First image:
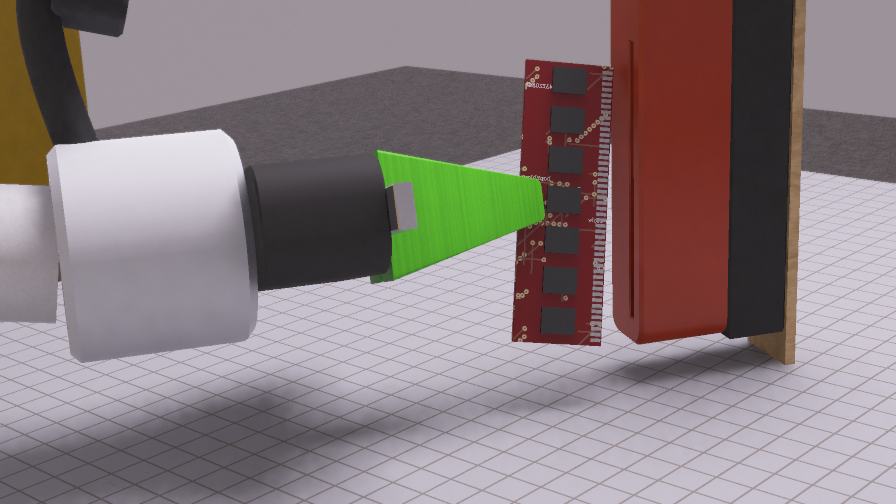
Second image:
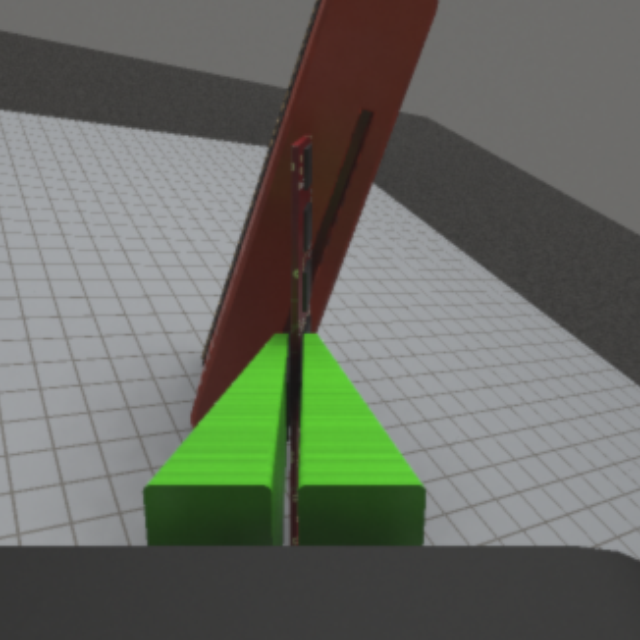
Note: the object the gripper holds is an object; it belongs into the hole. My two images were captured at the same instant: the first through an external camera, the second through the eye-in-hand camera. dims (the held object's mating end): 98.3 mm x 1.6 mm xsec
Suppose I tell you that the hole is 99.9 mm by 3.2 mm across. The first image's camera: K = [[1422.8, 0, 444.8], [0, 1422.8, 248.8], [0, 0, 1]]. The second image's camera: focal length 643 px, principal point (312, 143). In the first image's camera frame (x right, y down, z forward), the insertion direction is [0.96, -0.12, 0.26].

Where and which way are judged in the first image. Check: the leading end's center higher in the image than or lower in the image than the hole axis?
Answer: lower

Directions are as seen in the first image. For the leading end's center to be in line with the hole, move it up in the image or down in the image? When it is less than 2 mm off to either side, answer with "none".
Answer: up

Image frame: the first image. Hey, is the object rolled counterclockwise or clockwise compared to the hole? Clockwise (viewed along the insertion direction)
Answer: counterclockwise

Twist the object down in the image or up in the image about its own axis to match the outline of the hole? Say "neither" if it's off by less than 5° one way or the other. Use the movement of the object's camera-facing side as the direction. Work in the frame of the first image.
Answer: down

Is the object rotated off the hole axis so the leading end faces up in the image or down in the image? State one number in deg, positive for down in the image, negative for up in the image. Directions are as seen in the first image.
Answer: 10

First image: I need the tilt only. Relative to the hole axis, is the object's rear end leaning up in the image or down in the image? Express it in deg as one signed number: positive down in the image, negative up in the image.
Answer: -10

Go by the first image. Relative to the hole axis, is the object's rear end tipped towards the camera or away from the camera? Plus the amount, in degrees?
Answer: away, 5°
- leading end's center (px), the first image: (606, 205)
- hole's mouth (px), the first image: (631, 184)
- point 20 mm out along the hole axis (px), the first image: (578, 190)
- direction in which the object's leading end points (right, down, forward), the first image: [0.98, 0.06, 0.18]
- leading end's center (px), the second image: (307, 321)
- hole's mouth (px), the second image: (307, 280)
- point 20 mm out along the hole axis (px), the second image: (307, 318)
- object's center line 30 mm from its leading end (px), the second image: (295, 371)
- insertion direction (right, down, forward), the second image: [0.00, -0.26, 0.96]
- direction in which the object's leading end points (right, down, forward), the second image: [0.08, -0.08, 0.99]
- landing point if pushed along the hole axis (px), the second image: (307, 302)
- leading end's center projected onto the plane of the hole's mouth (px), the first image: (633, 202)

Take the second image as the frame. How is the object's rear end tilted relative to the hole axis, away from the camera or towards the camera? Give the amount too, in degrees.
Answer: towards, 11°

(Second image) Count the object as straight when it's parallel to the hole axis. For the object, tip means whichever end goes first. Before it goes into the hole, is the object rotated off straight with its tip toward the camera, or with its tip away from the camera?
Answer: It's rotated with its tip away from the camera.
